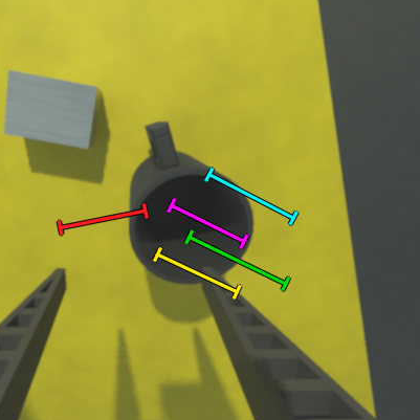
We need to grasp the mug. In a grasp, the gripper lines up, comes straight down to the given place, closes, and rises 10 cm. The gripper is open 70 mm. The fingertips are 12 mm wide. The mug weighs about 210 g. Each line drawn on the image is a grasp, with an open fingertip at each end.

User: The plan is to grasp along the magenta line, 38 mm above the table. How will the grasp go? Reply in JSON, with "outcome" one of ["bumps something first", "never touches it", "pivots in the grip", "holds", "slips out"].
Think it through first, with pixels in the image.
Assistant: Open fingertips: (171, 205) and (244, 241)
Way in: clear.
The fingers overlap it by 54 mm from their tips.
Width at the pads: 5 mm
Once gripped, the pads press on it about 5° from head-on.
Weight: about 210 g
Center of mass: (174, 195), 41 mm horizontally from the middle of where it's gripped
The pads can hold that.
Answer: {"outcome": "holds"}
